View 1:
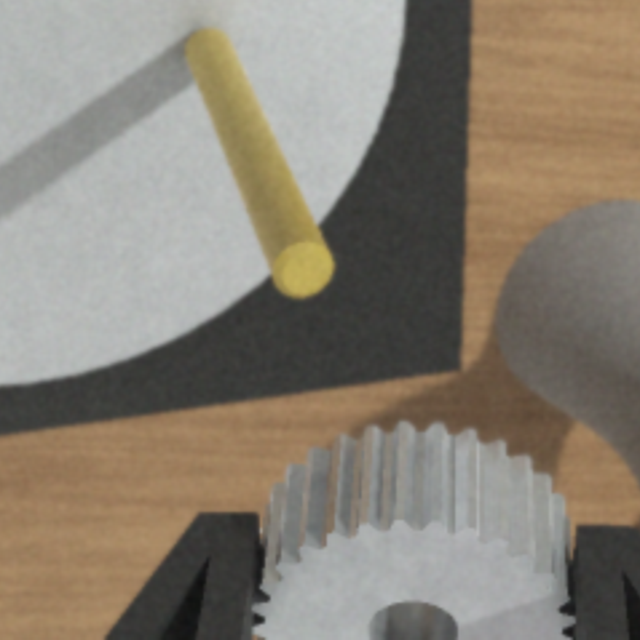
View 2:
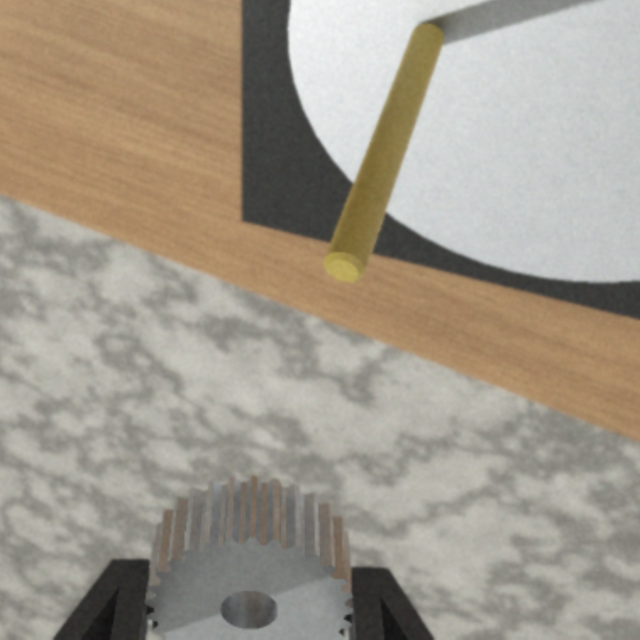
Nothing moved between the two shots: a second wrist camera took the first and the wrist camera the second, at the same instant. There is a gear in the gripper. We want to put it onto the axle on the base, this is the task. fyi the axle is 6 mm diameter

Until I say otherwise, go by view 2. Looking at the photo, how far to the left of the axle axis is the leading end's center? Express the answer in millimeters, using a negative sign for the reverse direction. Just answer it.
-1.0
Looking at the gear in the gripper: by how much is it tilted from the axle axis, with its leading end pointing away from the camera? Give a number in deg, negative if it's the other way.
+16
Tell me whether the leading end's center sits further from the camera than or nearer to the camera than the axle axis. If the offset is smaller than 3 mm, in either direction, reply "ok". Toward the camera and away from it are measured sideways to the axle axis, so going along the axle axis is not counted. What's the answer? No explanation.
ok
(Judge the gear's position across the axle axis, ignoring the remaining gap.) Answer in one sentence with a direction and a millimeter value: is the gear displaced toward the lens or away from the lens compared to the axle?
It is displaced 1.9 mm away from the lens.
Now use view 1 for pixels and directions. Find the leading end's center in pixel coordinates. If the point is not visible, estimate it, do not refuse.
[416, 530]
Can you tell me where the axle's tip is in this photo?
[304, 273]
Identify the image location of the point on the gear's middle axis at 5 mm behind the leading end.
[414, 587]
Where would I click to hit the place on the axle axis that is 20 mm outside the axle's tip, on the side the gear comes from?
[353, 386]
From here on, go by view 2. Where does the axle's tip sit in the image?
[342, 271]
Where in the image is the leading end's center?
[251, 546]
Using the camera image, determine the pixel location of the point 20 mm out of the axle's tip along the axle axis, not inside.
[302, 382]
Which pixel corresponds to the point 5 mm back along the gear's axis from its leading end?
[250, 582]
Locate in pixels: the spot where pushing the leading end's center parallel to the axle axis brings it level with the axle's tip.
[346, 281]
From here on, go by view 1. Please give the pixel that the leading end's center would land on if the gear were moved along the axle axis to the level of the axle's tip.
[298, 255]
